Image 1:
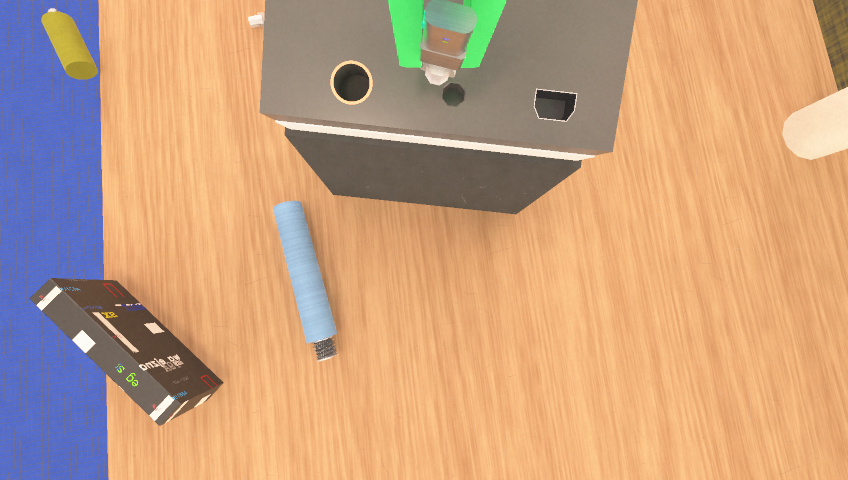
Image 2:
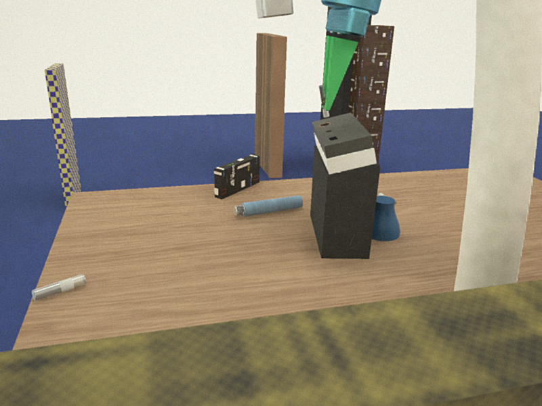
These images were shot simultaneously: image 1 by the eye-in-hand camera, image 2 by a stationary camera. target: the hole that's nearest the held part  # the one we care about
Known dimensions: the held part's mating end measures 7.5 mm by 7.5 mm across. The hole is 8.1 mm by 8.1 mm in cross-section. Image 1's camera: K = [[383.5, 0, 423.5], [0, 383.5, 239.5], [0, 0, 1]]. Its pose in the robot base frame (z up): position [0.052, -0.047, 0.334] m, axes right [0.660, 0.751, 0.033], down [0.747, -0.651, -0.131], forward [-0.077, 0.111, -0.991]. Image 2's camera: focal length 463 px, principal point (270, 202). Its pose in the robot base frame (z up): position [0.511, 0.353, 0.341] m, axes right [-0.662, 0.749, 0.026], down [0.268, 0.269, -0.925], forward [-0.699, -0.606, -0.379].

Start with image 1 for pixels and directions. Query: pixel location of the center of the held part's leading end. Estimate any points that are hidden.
(437, 73)
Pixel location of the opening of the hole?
(453, 94)
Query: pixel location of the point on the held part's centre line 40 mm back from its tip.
(450, 18)
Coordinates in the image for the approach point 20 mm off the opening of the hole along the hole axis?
(458, 78)
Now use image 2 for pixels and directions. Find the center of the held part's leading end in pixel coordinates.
(326, 116)
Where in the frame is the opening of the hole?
(328, 131)
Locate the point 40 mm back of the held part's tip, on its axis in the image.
(321, 86)
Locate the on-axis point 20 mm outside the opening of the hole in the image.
(325, 116)
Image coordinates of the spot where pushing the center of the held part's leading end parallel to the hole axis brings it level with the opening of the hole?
(329, 129)
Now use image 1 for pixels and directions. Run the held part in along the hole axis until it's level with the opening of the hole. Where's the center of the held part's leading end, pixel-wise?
(435, 87)
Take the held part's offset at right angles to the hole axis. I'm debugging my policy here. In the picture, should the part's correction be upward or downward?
Downward
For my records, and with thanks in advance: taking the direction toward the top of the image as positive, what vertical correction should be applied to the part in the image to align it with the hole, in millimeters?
-2.3 mm
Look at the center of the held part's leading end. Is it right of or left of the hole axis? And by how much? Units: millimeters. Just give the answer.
Left, 6.9 mm
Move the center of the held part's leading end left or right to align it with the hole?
Right
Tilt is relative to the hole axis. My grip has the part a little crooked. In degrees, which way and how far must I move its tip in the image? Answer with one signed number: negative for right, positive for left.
-2°
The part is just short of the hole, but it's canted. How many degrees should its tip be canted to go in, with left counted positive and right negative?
-2°
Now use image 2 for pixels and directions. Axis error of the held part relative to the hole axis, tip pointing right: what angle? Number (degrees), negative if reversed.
-1
